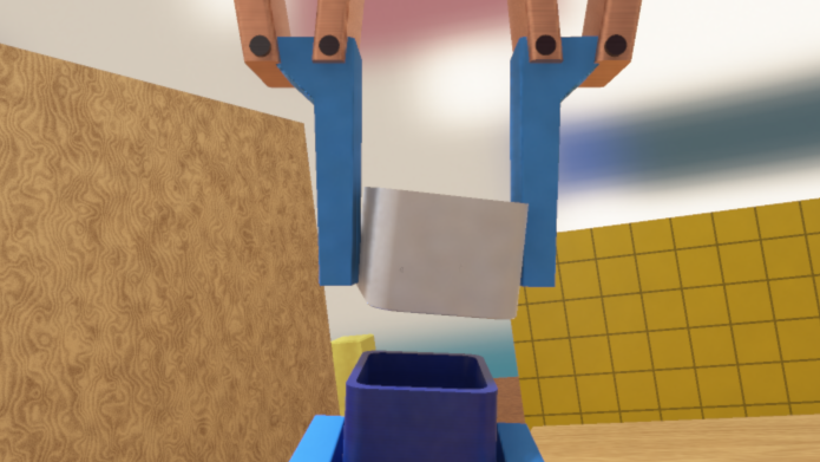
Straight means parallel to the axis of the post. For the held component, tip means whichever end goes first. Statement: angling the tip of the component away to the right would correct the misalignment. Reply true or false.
true
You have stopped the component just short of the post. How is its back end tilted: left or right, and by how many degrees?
Right, 4°
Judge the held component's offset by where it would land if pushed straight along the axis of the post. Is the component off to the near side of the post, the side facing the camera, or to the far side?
far
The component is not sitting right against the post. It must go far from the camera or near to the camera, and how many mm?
Near to the camera, by 15 mm.
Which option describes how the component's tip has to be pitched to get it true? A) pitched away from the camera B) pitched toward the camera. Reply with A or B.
B
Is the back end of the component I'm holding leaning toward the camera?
Yes.
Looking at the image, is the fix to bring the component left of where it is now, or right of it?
The fix is to bring it left.
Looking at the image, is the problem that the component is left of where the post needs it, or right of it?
It's right of it.
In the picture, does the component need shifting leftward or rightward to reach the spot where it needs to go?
It needs shifting leftward.
